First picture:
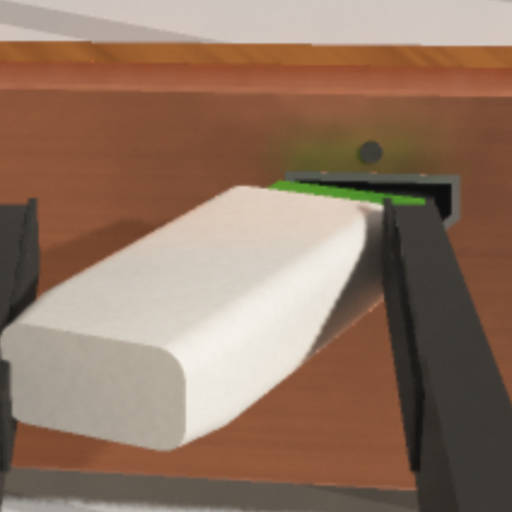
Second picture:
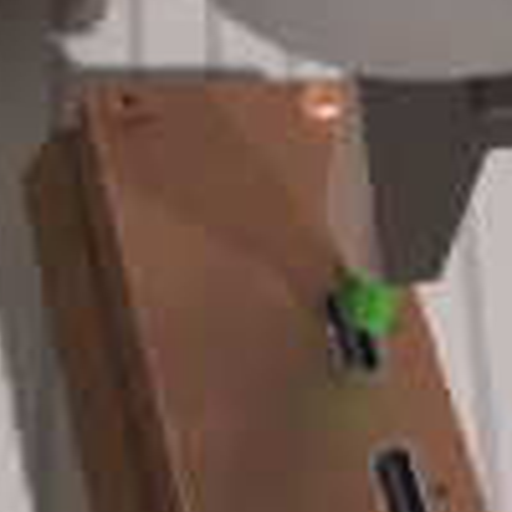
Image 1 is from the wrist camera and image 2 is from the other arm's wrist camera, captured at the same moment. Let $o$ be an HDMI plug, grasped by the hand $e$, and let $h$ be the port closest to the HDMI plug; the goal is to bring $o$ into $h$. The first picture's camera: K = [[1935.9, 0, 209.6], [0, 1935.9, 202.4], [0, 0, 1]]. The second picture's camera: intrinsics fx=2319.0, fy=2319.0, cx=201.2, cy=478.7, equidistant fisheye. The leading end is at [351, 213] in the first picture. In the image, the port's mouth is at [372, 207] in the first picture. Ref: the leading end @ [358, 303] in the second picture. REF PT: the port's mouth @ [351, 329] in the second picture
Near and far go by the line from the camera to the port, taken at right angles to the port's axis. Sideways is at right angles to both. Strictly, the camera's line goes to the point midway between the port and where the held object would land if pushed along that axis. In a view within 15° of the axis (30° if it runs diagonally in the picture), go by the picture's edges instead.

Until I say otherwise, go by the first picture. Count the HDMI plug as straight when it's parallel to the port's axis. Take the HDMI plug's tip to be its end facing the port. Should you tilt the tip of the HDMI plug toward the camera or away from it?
away
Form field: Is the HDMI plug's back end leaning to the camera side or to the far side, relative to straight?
The back end leans 7° to the far side.
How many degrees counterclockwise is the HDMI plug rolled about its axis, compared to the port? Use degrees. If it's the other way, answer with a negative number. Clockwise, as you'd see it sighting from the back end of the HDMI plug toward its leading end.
-1
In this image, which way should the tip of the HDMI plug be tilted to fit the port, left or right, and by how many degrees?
Left, 14 degrees
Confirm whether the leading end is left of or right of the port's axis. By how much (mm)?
1 mm left
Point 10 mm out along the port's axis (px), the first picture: [358, 237]
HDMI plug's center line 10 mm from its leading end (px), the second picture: [368, 239]
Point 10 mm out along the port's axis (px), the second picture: [368, 279]
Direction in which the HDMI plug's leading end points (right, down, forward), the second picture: [-0.10, 0.77, 0.63]
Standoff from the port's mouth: 4 mm
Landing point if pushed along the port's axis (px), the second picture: [352, 320]
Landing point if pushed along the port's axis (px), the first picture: [356, 202]
